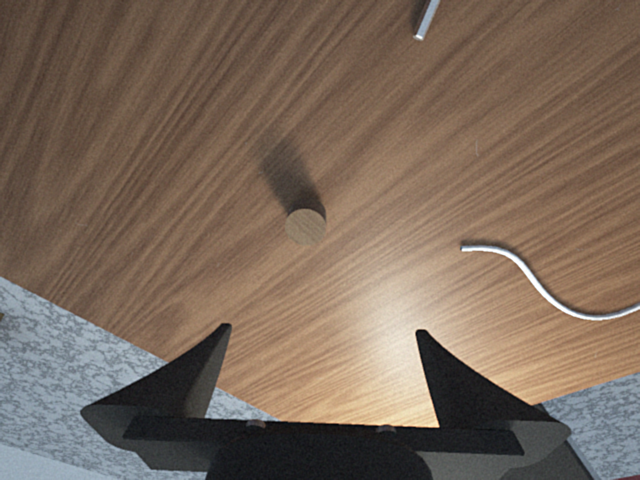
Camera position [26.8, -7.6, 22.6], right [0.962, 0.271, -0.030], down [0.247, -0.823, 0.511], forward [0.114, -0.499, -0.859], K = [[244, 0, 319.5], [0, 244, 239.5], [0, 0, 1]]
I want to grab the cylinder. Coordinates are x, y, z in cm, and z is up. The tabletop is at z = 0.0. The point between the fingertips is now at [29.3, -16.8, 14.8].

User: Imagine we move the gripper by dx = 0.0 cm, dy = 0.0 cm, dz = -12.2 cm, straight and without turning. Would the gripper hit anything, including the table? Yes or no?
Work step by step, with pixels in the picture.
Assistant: Path of the gripper's tip: [322, 328] to [325, 217]
Height above the table: 14.8 cm to 2.5 cm
Nothing is in the way.
Answer: No
